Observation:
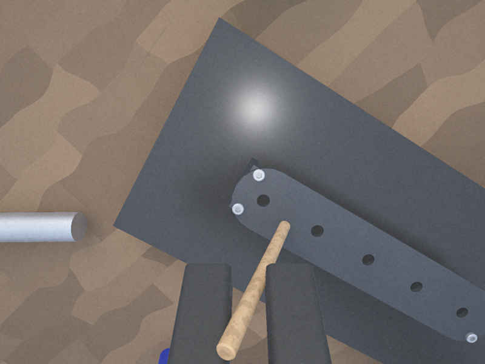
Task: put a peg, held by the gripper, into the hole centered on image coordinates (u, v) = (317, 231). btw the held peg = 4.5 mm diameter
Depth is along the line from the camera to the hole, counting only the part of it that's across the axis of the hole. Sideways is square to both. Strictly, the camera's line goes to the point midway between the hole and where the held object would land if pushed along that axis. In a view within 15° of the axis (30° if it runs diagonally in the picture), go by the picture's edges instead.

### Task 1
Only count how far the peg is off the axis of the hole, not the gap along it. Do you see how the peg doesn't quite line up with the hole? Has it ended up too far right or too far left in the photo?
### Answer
It's ended up too far left.

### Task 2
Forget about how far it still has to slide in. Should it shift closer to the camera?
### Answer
No

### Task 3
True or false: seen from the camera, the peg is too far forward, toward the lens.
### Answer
True

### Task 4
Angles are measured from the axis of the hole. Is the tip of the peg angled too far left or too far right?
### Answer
Too far right
